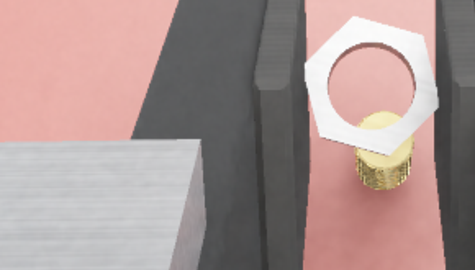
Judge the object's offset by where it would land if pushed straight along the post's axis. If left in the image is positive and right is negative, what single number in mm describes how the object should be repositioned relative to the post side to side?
-1 mm
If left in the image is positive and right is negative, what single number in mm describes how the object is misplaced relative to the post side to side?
+1 mm
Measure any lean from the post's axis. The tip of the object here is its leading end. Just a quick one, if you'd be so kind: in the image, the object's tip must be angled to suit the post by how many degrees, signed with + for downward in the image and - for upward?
+8°
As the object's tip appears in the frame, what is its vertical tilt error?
Tip tilted up
